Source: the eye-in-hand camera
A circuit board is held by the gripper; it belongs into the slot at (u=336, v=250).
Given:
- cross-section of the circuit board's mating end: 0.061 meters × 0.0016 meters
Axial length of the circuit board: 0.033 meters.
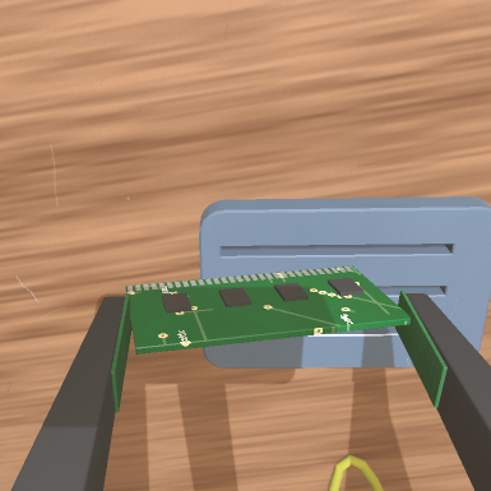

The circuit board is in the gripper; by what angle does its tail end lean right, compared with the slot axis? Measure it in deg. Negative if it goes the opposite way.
13.2
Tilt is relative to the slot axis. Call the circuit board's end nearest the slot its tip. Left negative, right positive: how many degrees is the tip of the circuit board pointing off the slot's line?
-13.2°
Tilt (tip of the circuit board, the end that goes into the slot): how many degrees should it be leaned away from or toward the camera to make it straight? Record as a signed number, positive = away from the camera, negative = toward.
-1.7°
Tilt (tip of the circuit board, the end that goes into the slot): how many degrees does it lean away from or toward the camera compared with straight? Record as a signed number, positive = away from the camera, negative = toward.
1.7°
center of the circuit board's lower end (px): [242, 278]
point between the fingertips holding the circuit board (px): [264, 309]
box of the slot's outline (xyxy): [220, 244, 453, 256]
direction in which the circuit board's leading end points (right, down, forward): [-0.20, -0.35, 0.92]
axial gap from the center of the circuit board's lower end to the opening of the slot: 7.6 mm
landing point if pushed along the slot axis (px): [242, 265]
